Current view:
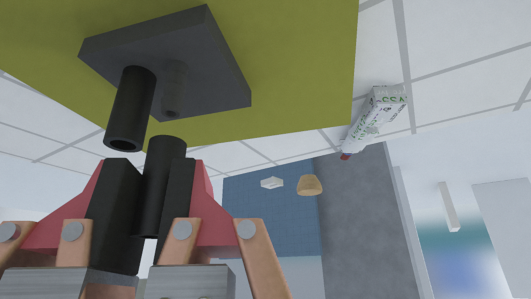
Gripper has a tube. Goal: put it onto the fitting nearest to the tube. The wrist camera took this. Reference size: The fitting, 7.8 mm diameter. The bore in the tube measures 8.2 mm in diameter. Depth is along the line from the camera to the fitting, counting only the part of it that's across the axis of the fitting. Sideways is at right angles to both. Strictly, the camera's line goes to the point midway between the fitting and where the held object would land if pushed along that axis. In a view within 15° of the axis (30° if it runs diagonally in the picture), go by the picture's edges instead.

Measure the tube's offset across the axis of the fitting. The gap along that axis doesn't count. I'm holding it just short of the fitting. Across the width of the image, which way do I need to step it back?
To the left.

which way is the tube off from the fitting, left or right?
right

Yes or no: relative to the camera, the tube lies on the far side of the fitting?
Yes

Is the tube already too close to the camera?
No

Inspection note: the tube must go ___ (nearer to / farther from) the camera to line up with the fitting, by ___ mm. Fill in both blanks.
Nearer to, 3.5 mm
